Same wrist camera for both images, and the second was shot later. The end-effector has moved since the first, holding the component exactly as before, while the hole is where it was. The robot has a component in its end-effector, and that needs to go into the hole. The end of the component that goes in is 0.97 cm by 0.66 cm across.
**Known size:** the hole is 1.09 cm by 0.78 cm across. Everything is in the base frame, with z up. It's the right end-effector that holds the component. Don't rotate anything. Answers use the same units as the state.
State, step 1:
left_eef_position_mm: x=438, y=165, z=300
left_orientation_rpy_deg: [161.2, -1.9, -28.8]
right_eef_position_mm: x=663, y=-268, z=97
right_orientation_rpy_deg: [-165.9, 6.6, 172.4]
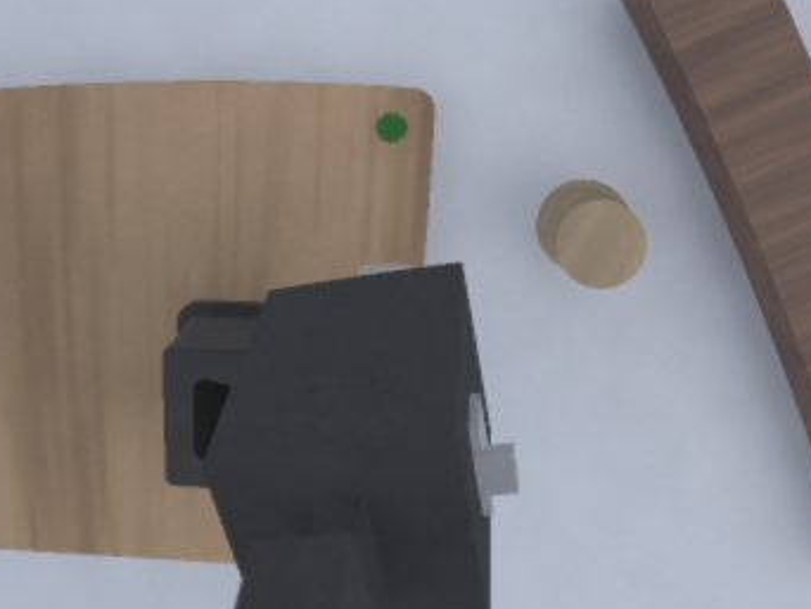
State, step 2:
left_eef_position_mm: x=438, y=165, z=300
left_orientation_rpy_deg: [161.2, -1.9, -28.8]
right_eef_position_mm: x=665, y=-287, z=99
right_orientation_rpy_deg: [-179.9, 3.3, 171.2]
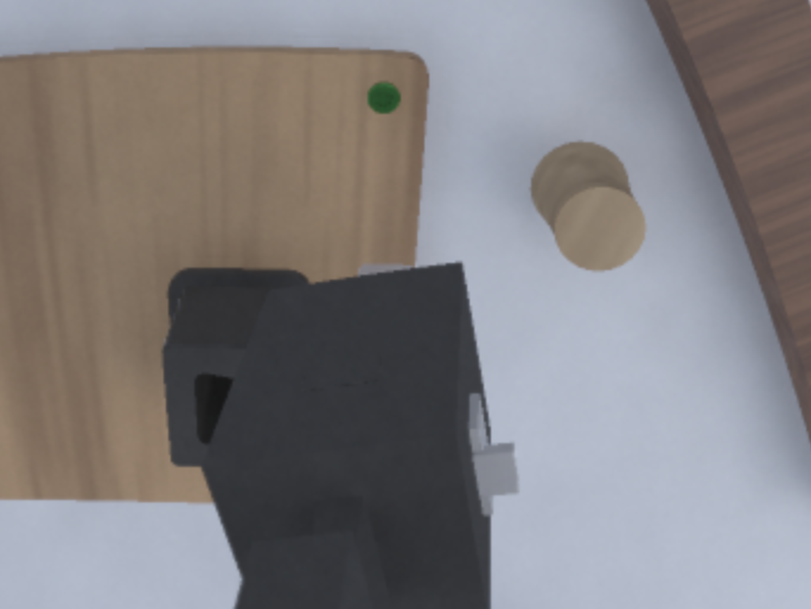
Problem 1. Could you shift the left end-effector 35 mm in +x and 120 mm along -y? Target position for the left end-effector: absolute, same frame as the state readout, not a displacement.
x=473, y=45, z=300

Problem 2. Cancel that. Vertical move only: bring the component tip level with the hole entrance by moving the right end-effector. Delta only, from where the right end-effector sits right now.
x=0, y=0, z=-1

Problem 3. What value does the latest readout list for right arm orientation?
[-179.9, 3.3, 171.2]

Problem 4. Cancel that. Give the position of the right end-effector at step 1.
x=663, y=-268, z=97
